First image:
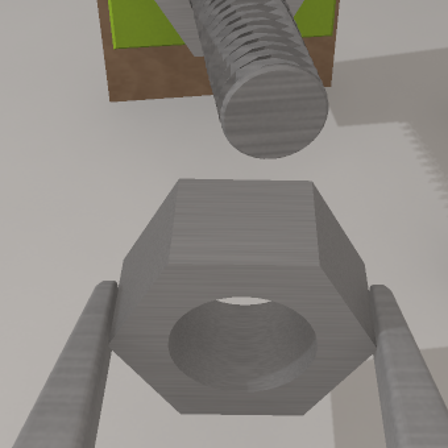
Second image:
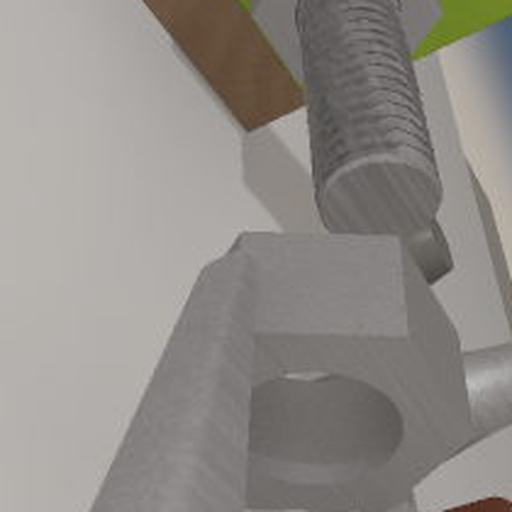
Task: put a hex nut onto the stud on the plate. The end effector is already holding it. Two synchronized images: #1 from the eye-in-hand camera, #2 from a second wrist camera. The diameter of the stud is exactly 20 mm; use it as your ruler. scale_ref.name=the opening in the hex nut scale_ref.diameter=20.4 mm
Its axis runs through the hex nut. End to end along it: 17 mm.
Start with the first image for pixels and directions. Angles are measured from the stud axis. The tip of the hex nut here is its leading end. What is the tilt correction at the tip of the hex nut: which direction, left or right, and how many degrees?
Left, 9°
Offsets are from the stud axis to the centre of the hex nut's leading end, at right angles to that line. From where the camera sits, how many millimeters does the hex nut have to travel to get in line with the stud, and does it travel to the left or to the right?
11.2 mm, to the right
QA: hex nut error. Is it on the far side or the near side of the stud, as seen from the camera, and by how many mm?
Far side, 5.6 mm
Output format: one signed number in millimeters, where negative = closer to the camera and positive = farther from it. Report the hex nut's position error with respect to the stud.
5.6
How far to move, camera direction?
5.6 mm toward the camera.
